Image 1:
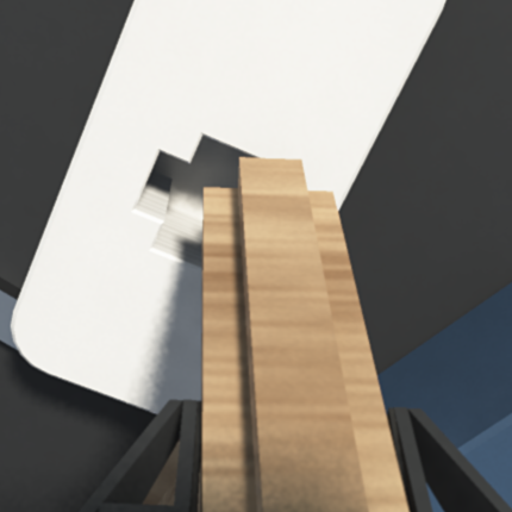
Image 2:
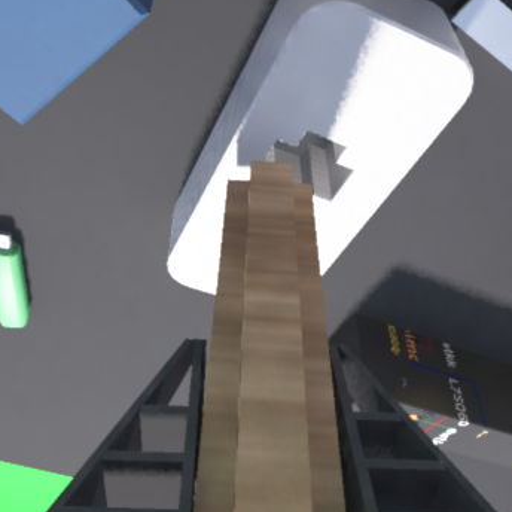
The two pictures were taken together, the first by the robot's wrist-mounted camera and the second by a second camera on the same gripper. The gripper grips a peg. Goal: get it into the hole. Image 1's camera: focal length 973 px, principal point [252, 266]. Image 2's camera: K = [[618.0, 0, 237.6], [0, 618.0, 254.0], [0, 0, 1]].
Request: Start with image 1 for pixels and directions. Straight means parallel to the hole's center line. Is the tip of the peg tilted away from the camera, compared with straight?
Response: No
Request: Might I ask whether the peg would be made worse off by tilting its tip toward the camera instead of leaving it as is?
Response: Yes
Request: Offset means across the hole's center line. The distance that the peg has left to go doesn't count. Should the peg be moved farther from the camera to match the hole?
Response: Yes
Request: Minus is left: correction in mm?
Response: -9.8 mm
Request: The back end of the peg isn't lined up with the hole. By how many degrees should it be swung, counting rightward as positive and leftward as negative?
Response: -1.8°
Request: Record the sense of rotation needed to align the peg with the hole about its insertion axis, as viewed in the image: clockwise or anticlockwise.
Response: clockwise
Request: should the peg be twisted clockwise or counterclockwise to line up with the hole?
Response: clockwise
